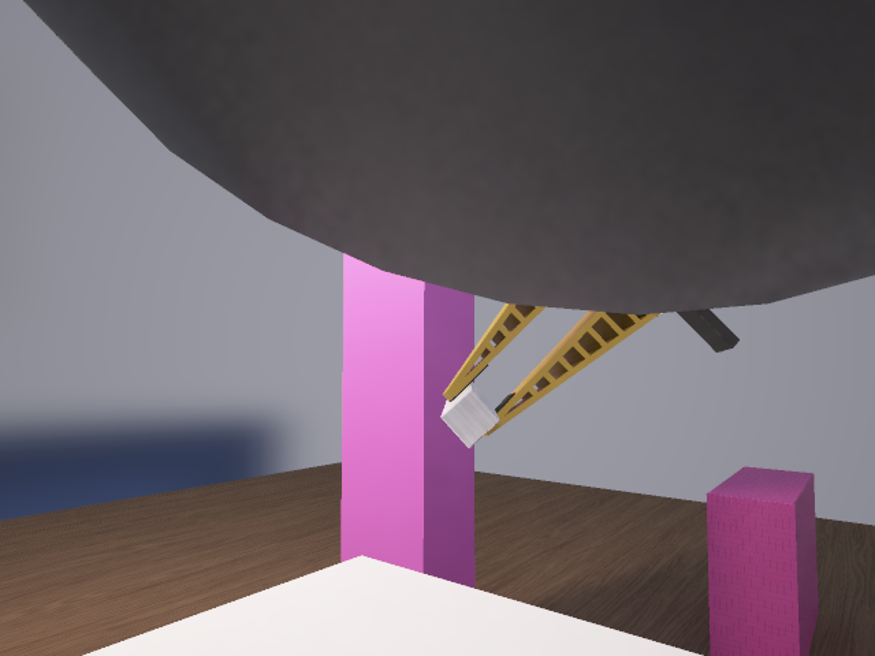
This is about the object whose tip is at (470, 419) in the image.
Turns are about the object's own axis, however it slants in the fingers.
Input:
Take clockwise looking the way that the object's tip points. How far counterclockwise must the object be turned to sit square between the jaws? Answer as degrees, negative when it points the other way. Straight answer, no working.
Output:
-2
